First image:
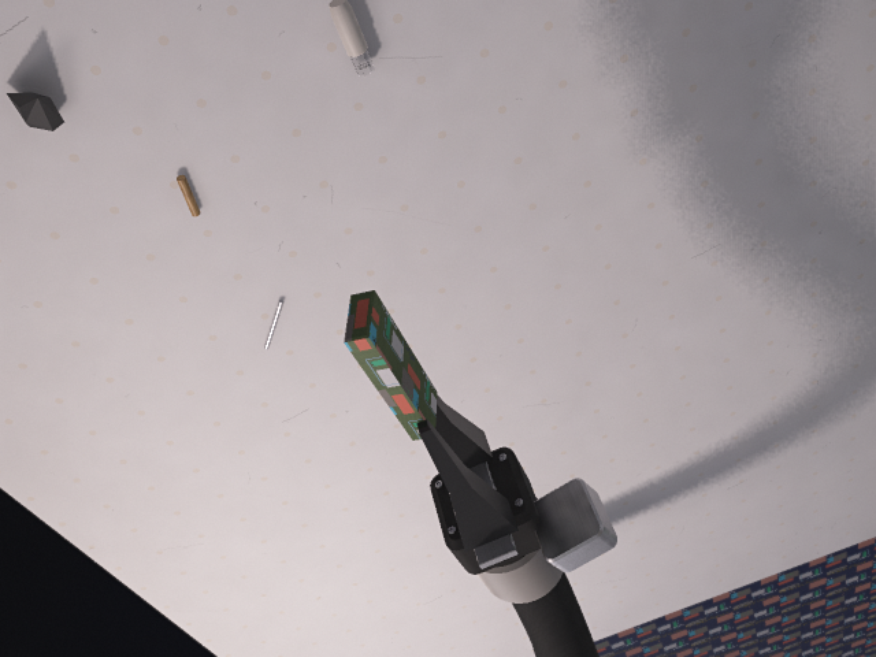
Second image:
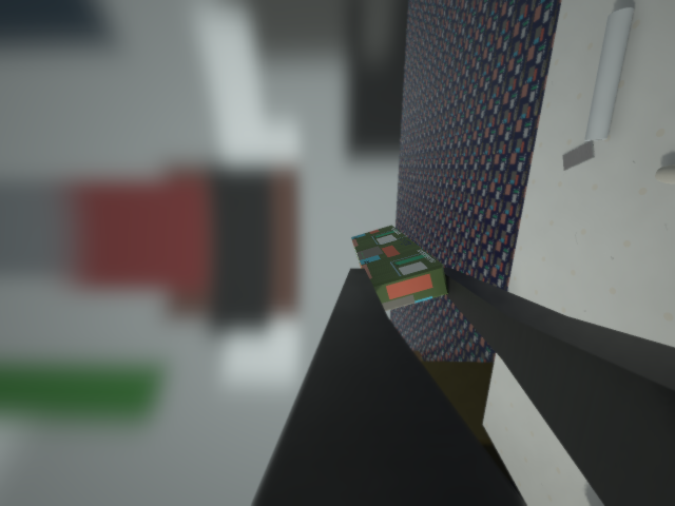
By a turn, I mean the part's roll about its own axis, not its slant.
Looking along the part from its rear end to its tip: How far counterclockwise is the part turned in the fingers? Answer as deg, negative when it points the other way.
17
